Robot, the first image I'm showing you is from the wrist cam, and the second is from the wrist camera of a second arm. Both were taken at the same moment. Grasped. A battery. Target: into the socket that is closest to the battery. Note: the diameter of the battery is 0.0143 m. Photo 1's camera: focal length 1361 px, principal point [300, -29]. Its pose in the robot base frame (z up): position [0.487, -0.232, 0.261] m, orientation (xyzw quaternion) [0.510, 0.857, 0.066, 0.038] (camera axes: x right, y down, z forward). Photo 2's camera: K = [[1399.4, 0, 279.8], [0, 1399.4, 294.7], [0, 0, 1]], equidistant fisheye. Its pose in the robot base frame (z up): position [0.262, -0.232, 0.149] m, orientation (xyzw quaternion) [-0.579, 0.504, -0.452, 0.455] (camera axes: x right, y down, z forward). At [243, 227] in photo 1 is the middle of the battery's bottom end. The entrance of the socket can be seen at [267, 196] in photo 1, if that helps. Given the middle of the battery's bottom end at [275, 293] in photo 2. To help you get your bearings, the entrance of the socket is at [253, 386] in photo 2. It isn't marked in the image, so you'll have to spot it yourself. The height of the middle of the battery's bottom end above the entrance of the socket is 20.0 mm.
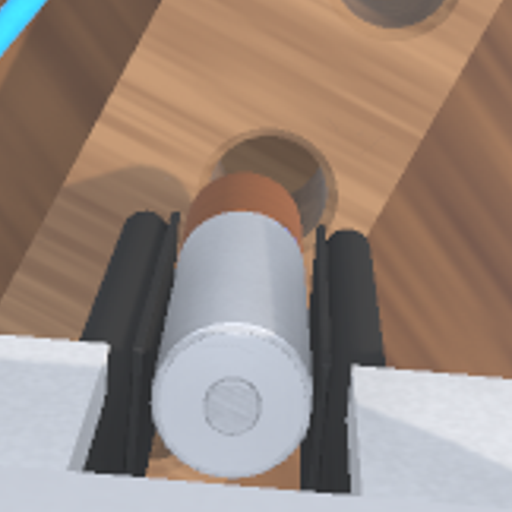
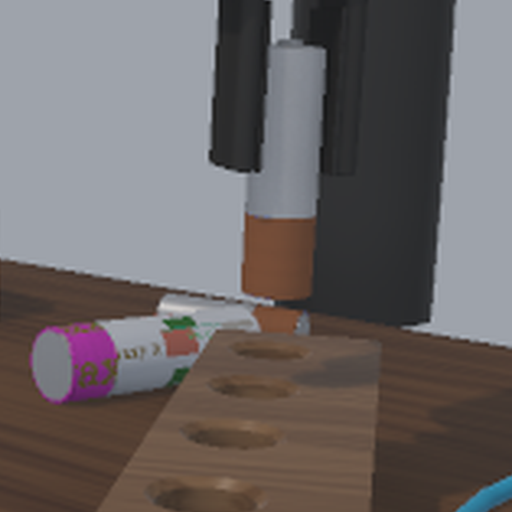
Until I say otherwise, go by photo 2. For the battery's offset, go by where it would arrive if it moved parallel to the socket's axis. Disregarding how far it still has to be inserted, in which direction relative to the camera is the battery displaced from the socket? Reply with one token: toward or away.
toward

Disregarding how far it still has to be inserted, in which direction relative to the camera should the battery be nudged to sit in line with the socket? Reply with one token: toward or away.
away

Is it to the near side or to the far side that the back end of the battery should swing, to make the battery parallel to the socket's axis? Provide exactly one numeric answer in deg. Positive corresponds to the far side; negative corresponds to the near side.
2
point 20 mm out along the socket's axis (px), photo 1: [264, 247]
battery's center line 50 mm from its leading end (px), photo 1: [232, 403]
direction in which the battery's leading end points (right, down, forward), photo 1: [-0.02, -0.12, 0.99]
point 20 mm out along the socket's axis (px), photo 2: [259, 291]
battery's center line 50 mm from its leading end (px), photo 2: [290, 45]
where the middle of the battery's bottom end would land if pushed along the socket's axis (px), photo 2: [269, 389]
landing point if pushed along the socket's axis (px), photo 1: [249, 178]

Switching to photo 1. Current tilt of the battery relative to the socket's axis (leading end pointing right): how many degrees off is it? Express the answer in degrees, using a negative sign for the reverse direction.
-1
